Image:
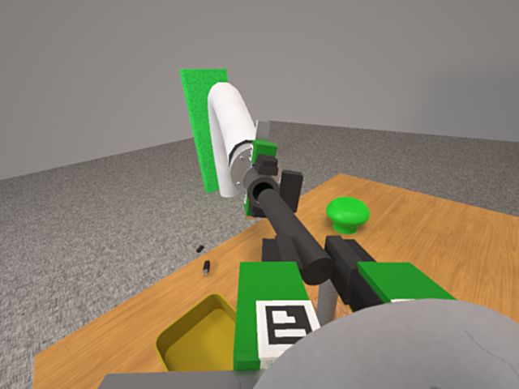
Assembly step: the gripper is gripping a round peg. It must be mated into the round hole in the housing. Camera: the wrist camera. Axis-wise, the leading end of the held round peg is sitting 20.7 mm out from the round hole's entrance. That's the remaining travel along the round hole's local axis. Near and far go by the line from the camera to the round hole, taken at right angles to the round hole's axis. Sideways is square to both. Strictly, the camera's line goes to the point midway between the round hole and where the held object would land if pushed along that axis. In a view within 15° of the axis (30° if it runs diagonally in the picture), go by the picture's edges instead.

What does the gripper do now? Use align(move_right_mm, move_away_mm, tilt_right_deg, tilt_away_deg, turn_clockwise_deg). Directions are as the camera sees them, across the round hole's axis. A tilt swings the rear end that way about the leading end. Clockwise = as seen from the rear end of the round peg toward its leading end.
align(-1.3, 2.0, -4, -7, 0)

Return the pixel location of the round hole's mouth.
(263, 193)

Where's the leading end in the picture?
(268, 198)

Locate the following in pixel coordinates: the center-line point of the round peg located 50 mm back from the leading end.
(291, 231)

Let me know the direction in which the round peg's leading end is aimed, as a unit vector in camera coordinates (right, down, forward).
[-0.26, -0.41, 0.88]

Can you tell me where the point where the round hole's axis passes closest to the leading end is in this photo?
(267, 201)

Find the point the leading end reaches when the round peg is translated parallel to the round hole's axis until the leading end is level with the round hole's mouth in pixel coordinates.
(264, 190)
